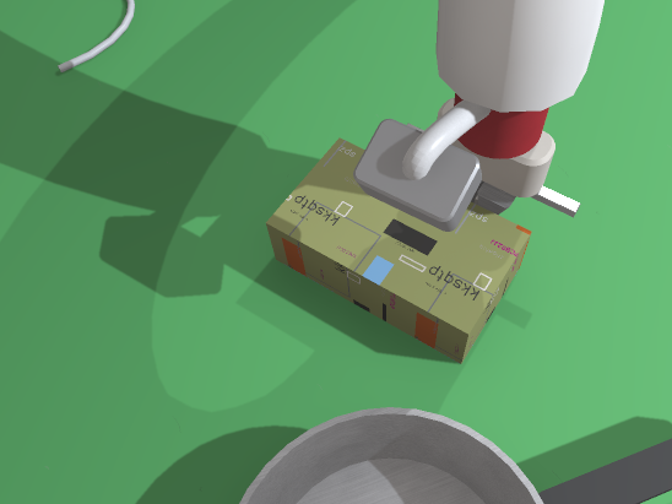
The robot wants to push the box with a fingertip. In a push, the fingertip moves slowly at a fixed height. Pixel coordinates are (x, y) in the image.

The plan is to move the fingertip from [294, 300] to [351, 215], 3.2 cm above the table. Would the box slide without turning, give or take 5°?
No
